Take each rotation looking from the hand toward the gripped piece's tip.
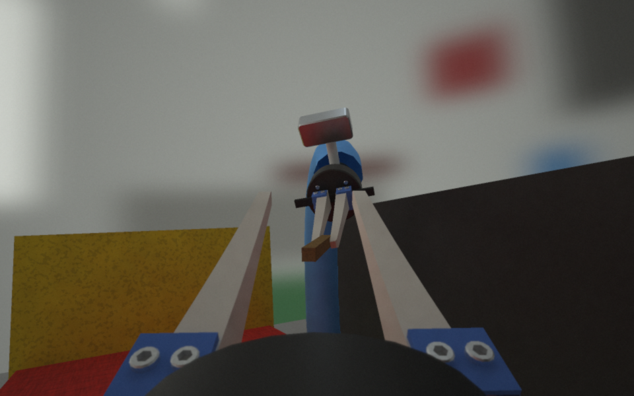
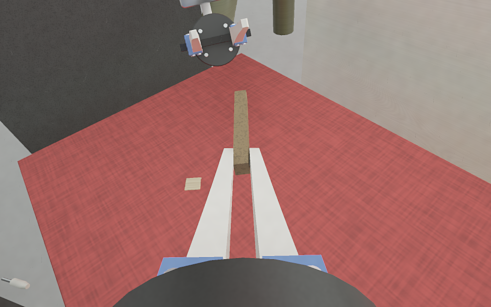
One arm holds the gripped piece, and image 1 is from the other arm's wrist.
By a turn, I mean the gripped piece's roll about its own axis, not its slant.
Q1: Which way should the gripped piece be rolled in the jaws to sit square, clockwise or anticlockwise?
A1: Clockwise
